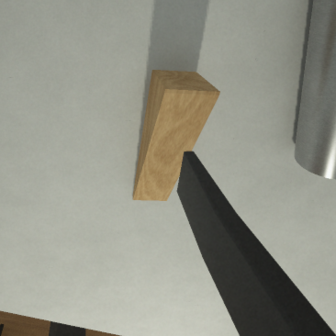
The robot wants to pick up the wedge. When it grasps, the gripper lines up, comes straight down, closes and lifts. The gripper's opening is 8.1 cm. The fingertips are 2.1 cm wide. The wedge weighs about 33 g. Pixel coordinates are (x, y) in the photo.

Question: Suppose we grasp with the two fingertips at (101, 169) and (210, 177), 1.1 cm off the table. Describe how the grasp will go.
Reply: It's held firmly, and lifts cleanly.
